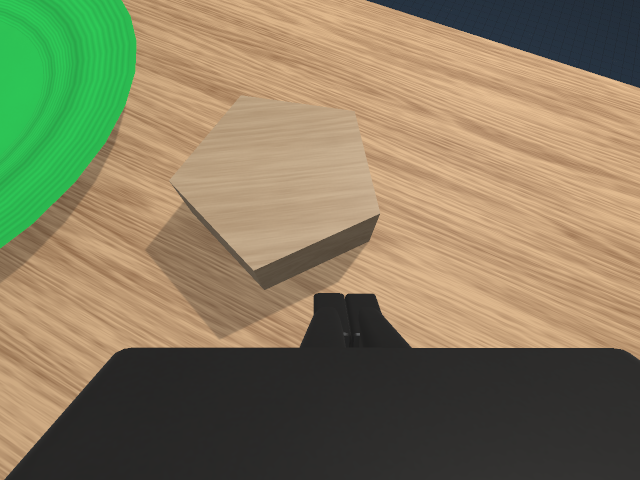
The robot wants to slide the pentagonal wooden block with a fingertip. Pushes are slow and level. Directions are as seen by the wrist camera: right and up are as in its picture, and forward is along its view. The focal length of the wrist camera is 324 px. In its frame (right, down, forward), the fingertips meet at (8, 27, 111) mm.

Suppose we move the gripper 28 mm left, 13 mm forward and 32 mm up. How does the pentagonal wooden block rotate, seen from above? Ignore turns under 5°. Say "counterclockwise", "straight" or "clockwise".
clockwise

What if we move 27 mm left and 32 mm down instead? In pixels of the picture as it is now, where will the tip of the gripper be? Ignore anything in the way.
(263, 411)

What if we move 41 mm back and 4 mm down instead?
(357, 381)
